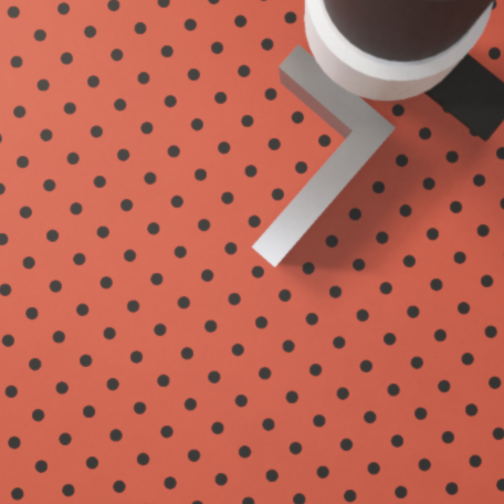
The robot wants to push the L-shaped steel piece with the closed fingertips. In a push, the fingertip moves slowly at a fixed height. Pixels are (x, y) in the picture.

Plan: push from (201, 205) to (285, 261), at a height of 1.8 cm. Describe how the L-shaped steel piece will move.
It slides, and turns counterclockwise by about 20° (seen from above).
